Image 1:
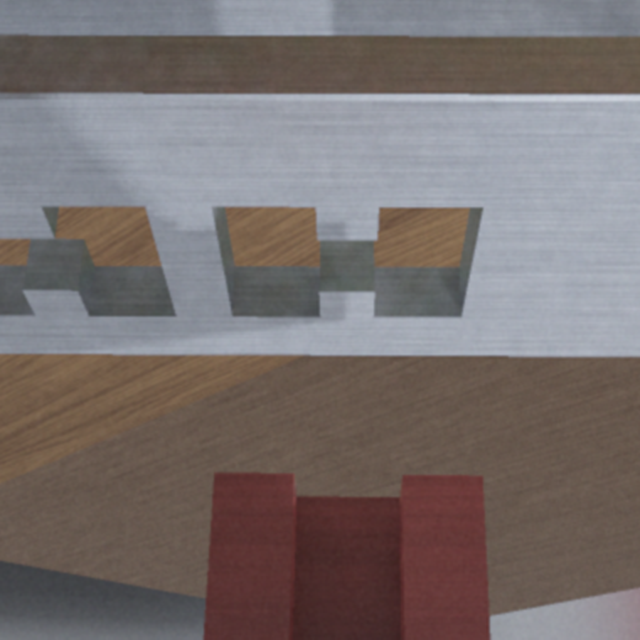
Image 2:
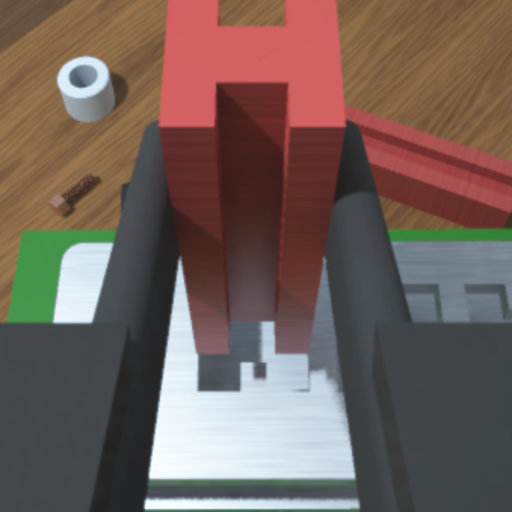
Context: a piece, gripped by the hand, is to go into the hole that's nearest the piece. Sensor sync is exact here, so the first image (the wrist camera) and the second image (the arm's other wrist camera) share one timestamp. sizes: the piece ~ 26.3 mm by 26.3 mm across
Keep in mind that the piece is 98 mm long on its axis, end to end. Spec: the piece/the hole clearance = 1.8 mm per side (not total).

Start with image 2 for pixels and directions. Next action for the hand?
Shift the piece 2 mm away from the camera. Then guide it straight in.
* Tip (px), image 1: (348, 510)
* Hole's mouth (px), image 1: (347, 266)
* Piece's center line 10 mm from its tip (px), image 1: (347, 608)
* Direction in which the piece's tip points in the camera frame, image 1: [0.01, -0.86, 0.52]
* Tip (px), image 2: (252, 300)
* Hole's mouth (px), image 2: (253, 336)
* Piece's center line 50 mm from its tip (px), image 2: (252, 203)
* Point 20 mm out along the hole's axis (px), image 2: (253, 309)
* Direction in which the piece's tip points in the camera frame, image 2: [0.00, 0.57, 0.82]
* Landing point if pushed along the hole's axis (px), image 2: (253, 341)
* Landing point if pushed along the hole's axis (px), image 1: (348, 261)
